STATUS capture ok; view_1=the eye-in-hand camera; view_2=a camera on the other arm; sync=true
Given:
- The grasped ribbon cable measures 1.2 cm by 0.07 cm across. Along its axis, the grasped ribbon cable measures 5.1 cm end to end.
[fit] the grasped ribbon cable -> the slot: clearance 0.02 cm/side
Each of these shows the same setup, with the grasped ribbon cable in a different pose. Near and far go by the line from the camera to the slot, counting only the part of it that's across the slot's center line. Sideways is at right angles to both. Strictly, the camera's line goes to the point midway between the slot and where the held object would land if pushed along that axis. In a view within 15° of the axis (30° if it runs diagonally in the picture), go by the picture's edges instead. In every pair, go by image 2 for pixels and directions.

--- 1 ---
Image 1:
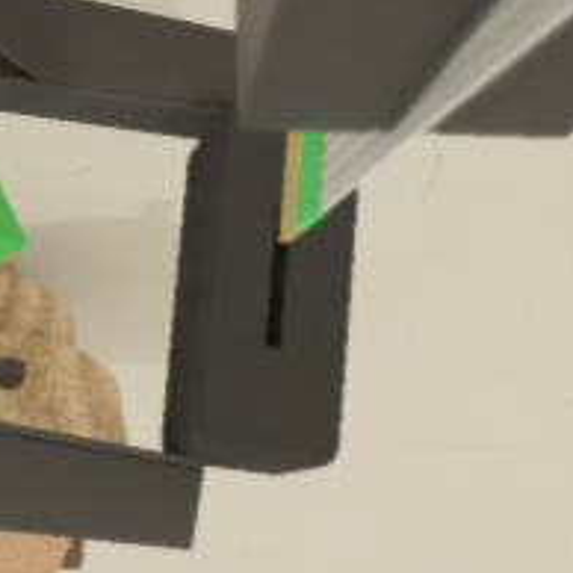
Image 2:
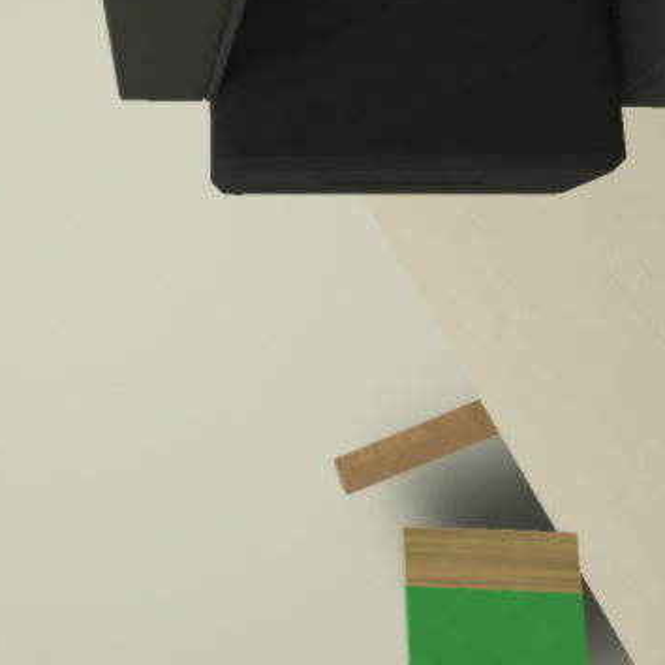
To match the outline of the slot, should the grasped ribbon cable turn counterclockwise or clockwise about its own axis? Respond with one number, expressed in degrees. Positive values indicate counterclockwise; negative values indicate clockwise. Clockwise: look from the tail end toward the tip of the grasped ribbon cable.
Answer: 0
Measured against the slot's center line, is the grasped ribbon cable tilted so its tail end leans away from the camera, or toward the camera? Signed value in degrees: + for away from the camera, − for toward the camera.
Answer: 0
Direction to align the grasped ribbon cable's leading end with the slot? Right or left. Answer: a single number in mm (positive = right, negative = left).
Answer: -4
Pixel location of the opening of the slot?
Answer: (407, 183)

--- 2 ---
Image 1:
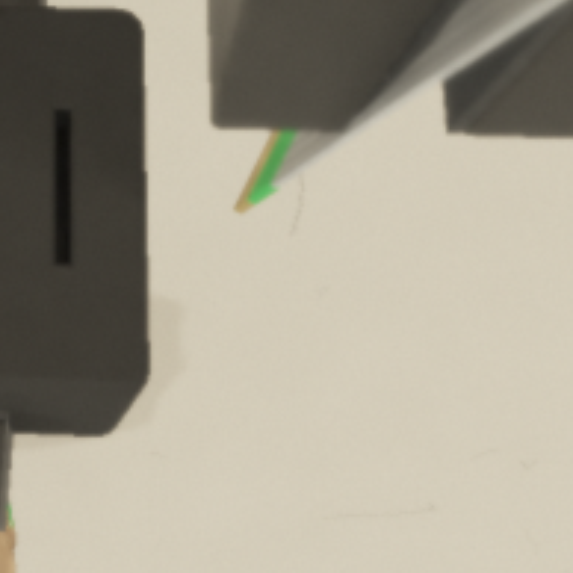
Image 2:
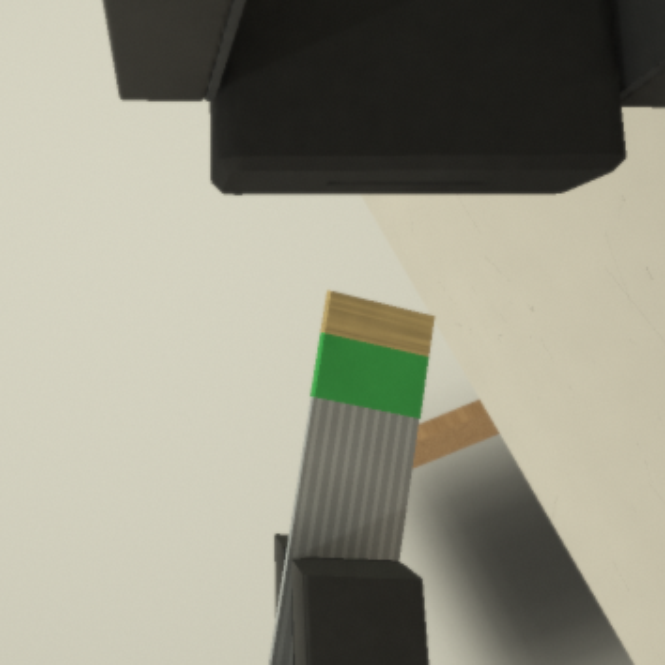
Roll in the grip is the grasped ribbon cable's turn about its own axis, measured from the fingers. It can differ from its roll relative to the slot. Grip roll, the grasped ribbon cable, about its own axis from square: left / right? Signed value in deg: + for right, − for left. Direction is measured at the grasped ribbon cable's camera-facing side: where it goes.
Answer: 25
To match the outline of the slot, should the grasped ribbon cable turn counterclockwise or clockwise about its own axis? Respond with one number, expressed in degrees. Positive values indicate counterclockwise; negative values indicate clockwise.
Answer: 25
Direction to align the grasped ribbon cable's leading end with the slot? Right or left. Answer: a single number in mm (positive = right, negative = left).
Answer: 3
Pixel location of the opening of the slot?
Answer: (407, 183)

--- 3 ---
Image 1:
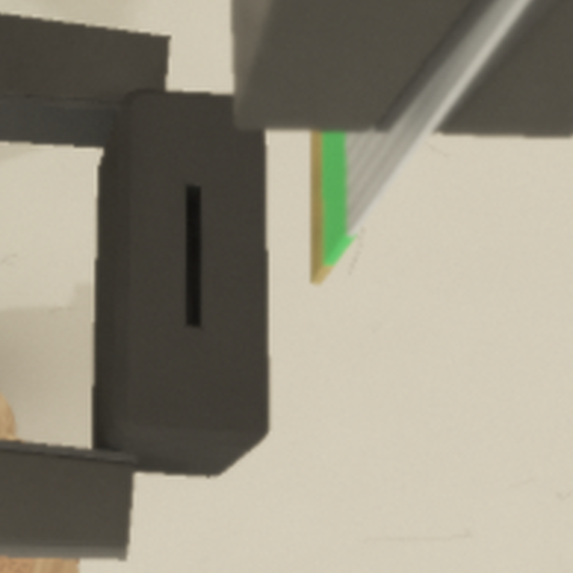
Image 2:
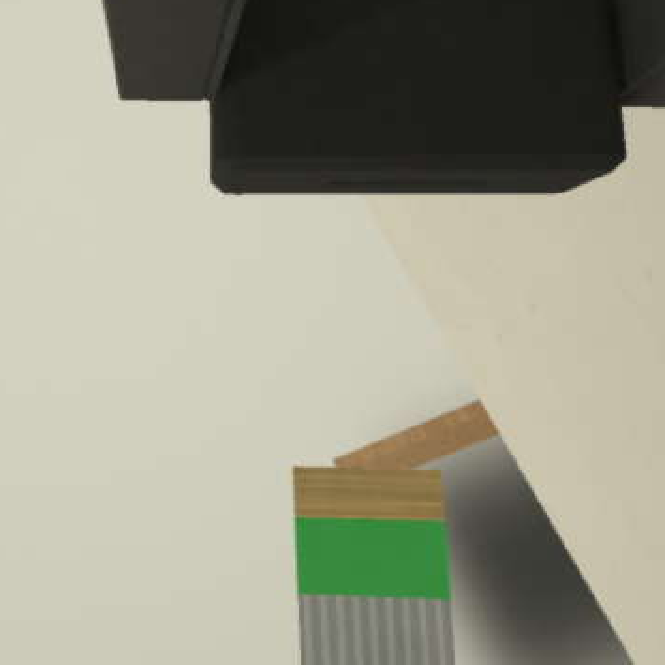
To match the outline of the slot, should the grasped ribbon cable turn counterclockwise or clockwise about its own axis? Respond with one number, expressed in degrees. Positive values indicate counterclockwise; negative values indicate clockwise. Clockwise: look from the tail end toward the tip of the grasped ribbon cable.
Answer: 1
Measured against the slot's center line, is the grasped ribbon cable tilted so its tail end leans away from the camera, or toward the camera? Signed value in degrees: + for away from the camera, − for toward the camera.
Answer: -3
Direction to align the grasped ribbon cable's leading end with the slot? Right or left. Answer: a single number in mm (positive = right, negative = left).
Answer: 4
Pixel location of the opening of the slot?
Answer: (407, 183)

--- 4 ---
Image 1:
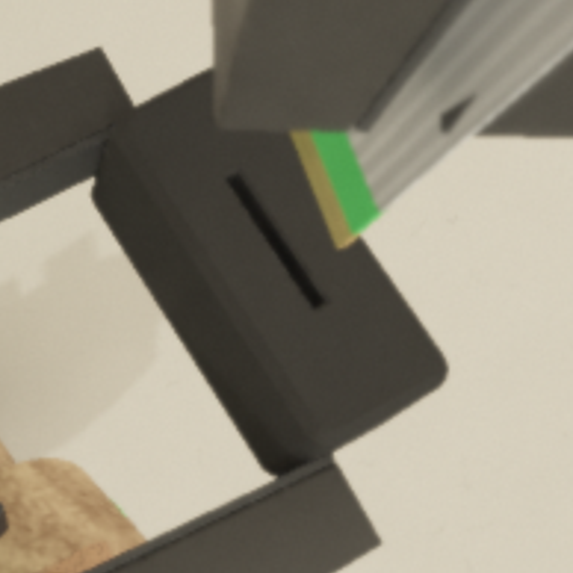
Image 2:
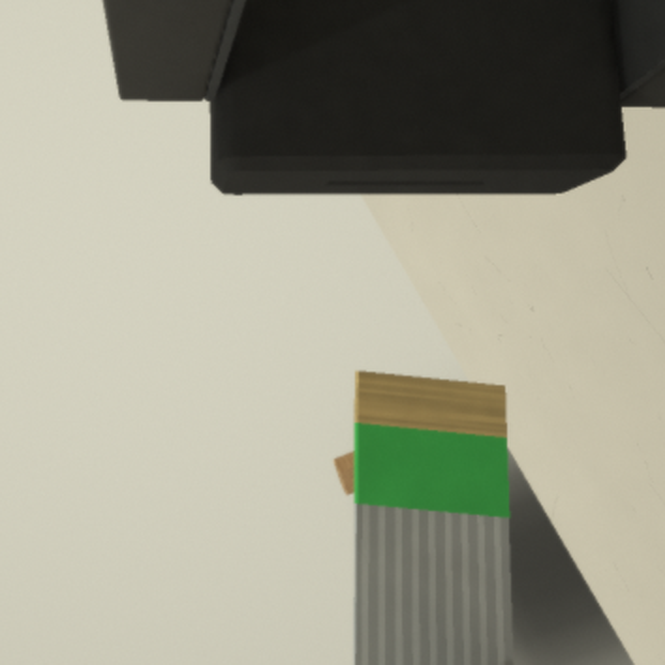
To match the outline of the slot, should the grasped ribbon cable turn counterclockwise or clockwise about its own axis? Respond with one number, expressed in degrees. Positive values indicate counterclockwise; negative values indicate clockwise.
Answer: 11
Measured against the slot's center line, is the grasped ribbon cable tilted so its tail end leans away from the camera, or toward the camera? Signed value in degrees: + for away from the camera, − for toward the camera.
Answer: -5
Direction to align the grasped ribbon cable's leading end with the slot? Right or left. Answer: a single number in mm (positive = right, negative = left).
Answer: -1
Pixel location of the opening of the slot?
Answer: (407, 183)
